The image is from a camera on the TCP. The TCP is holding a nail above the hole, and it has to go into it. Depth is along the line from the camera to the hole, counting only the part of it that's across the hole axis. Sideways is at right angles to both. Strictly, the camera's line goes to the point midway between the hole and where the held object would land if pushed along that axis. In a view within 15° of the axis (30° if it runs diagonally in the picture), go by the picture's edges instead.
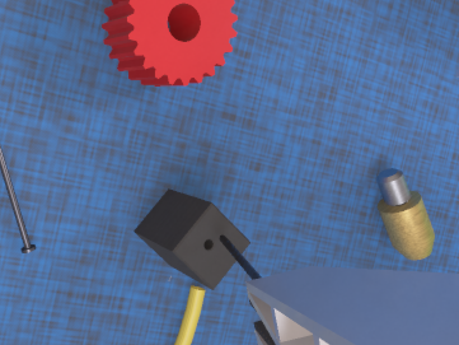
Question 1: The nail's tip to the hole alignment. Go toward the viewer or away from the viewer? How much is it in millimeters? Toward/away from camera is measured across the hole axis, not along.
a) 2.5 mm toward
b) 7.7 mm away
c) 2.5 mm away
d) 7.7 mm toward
a

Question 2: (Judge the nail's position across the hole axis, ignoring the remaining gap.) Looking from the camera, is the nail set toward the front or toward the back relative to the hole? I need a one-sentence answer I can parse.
It is set toward the back.

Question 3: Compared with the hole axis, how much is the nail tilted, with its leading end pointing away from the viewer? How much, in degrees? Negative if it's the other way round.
16

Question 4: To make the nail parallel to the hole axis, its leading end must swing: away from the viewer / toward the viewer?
toward

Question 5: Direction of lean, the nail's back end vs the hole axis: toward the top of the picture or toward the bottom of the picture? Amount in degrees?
10° down

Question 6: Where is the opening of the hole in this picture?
(209, 244)

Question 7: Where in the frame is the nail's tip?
(220, 235)

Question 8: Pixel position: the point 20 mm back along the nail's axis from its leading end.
(236, 254)

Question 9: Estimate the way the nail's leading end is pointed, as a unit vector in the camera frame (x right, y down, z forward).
[-0.02, -0.17, 0.99]

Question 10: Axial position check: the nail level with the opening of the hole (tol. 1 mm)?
yes

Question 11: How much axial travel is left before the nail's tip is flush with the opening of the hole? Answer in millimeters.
0.2 mm

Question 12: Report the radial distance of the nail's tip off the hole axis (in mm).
4.8
